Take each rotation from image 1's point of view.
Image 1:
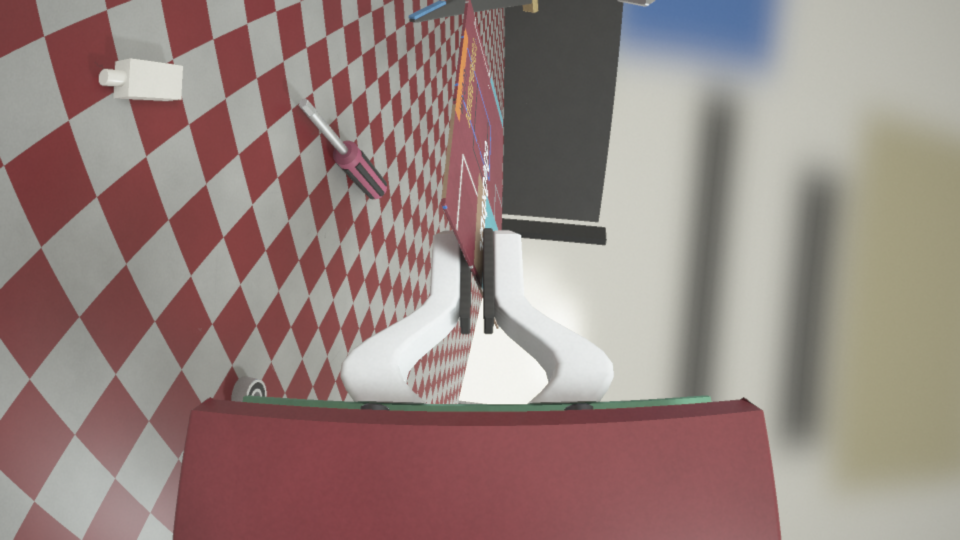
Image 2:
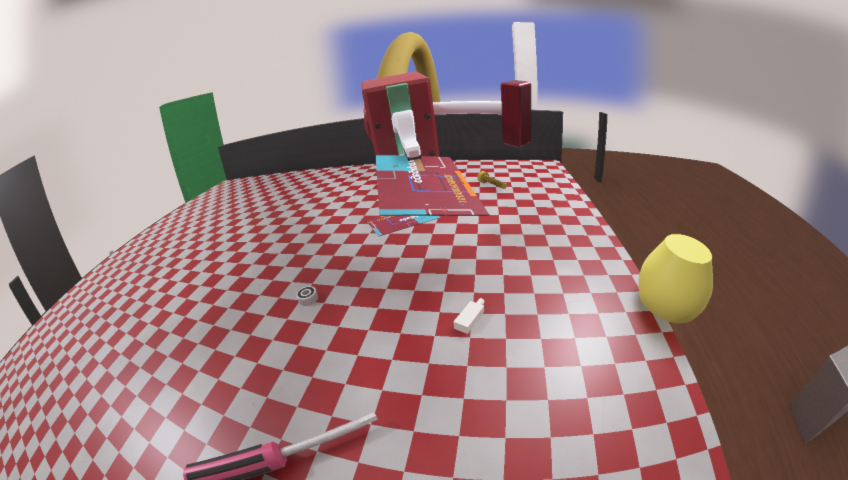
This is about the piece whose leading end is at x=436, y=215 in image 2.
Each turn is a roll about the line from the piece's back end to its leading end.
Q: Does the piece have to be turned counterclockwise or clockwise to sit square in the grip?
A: Clockwise
